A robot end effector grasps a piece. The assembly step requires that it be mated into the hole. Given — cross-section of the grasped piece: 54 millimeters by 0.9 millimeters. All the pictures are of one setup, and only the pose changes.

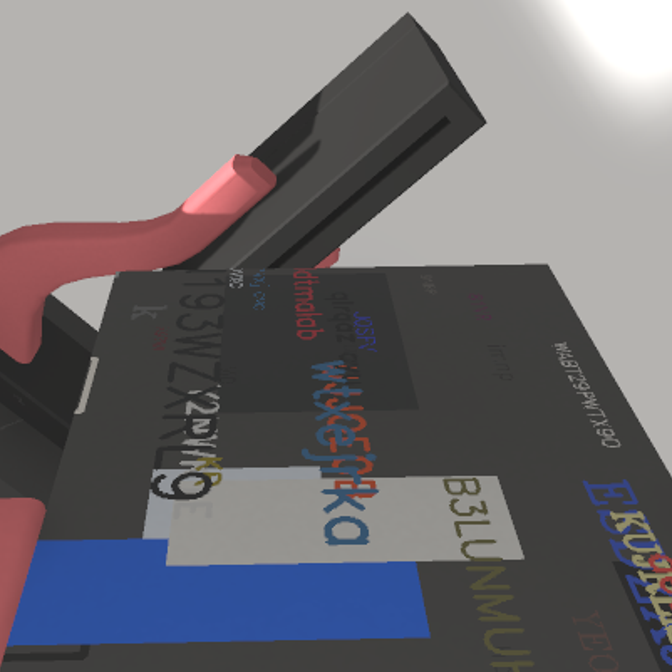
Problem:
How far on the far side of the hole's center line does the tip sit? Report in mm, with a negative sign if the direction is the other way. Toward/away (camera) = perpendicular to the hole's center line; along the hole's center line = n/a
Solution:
-5.4

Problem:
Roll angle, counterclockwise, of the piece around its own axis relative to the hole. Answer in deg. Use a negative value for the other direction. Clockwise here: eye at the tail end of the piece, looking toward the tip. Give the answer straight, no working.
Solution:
-43

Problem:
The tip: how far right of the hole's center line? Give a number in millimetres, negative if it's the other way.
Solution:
3.2
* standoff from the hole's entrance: 21.2 mm

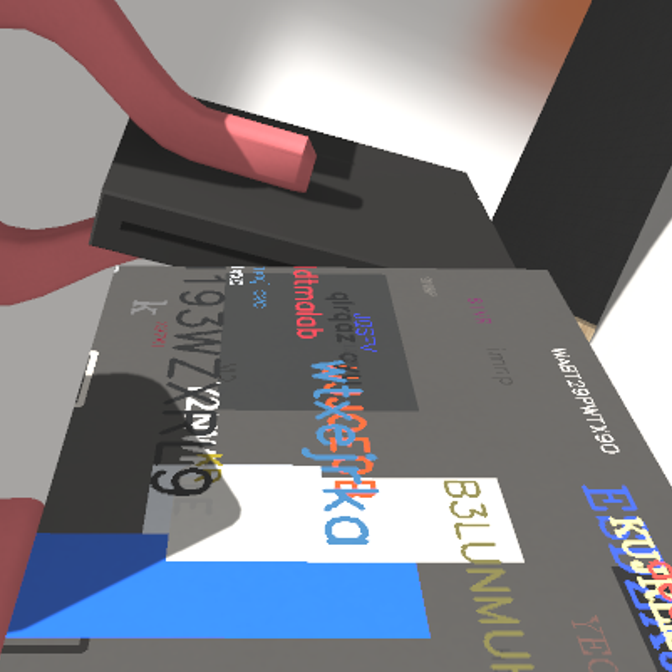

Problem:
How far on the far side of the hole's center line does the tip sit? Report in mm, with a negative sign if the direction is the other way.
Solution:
-6.0

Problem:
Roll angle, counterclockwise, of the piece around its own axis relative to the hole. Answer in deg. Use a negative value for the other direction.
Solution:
16

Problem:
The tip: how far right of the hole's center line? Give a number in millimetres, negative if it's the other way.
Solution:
2.4
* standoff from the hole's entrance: 10.2 mm

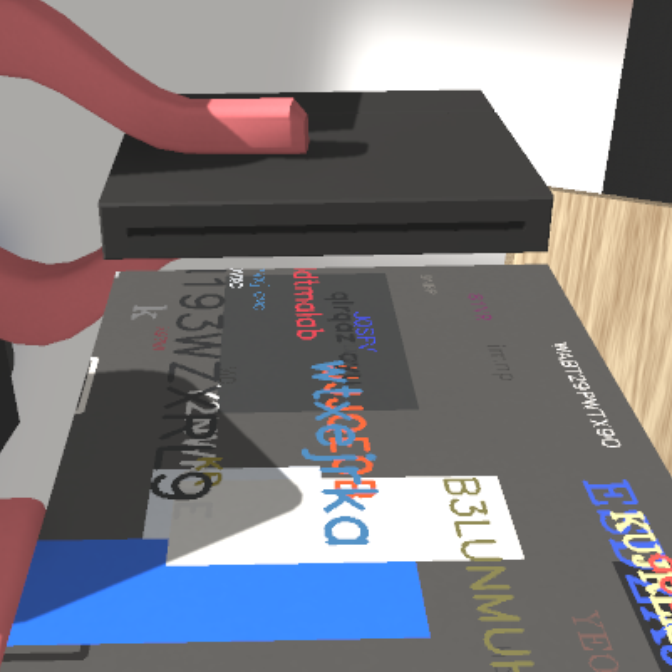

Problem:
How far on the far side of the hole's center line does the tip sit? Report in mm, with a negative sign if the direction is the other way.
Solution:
0.0

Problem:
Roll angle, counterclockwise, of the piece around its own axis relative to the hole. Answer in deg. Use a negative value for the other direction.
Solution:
0

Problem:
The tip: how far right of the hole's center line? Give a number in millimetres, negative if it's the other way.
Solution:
0.0
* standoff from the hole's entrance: 11.7 mm

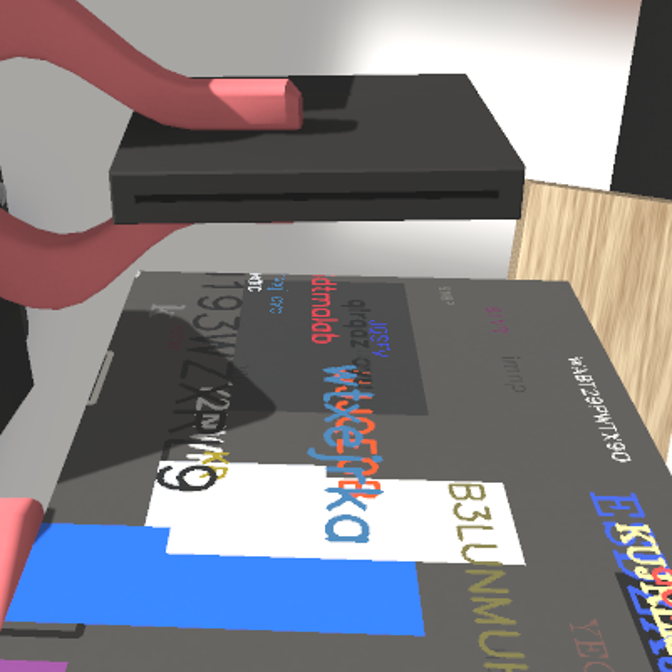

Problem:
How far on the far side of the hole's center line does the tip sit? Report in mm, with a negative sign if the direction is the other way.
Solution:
0.7

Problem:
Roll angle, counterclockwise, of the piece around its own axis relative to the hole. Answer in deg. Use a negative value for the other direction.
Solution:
-1

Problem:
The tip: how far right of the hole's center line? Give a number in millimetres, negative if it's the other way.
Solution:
3.1
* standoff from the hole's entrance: 24.6 mm

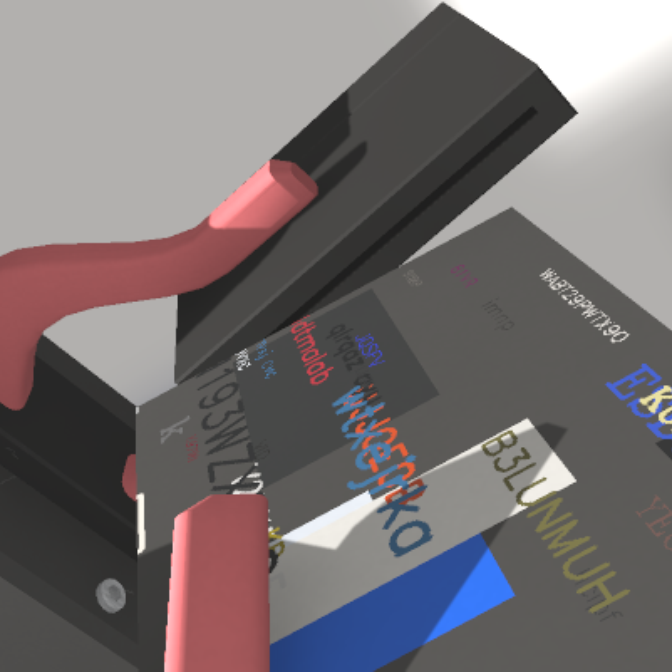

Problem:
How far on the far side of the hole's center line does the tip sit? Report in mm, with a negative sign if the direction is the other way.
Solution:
4.2

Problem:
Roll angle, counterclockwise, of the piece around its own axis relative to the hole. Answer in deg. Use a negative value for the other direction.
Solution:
-16

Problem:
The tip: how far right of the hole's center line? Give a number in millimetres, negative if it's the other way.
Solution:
-7.7
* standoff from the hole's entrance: 2.6 mm

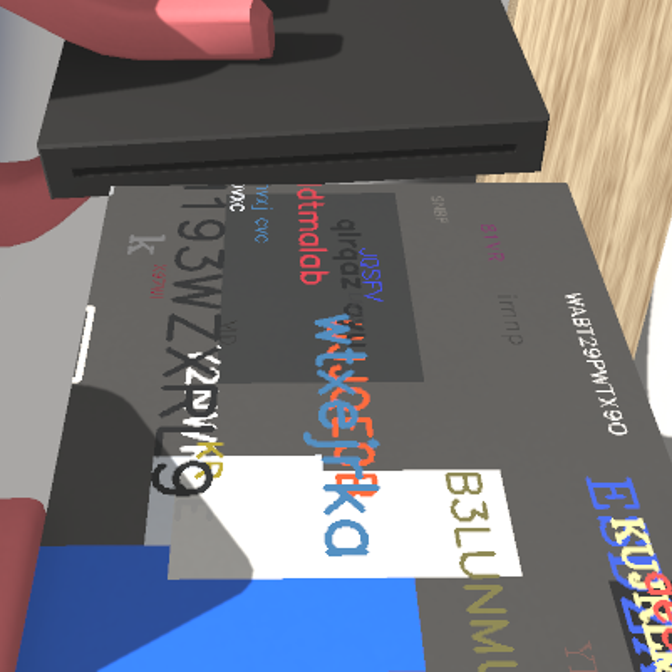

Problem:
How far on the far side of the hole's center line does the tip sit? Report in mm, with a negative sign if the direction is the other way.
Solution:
0.6

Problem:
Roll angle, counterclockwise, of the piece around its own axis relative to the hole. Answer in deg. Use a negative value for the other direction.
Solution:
-2

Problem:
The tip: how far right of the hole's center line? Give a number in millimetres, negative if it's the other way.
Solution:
5.1
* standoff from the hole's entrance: 4.9 mm
